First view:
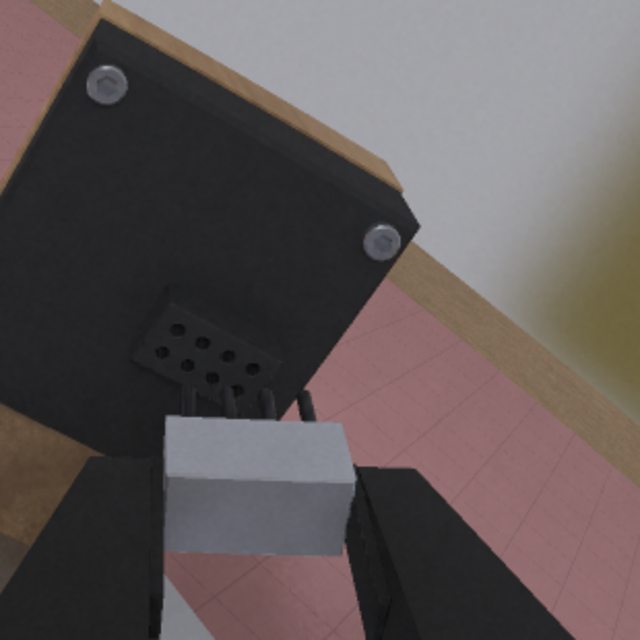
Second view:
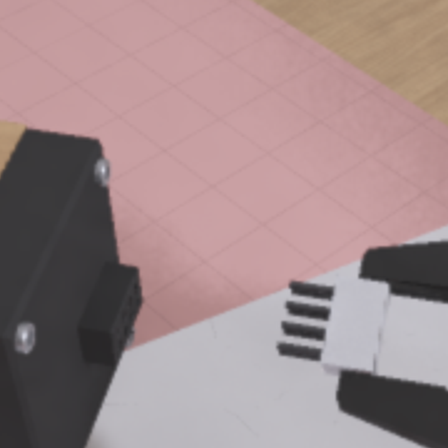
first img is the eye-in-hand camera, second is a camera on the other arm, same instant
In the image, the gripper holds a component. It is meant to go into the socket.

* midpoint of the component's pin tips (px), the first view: (244, 410)
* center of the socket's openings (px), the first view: (207, 361)
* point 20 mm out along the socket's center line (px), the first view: (212, 423)
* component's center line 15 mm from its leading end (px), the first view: (252, 475)
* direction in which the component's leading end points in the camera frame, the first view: [0.03, -0.39, 0.92]
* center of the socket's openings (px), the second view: (128, 316)
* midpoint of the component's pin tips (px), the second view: (284, 317)
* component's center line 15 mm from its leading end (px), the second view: (346, 327)
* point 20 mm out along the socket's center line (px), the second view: (205, 329)
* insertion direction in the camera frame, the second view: [-0.98, -0.17, 0.11]
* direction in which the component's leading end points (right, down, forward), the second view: [-0.98, -0.17, 0.11]
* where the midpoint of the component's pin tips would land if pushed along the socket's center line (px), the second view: (115, 290)
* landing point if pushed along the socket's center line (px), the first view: (227, 278)
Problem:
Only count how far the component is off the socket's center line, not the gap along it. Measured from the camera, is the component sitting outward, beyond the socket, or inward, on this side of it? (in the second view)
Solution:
Inward
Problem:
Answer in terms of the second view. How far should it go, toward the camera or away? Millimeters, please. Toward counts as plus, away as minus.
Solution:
-15.0 mm
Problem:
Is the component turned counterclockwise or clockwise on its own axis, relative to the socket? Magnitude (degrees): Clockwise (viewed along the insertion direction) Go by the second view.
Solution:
27° counterclockwise
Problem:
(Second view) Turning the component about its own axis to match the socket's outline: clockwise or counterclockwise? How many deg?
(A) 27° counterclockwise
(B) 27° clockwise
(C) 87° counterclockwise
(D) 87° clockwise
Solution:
B
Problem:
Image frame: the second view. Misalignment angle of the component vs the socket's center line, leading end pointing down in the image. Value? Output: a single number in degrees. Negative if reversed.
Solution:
0
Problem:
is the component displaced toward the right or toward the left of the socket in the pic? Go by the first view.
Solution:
toward the right
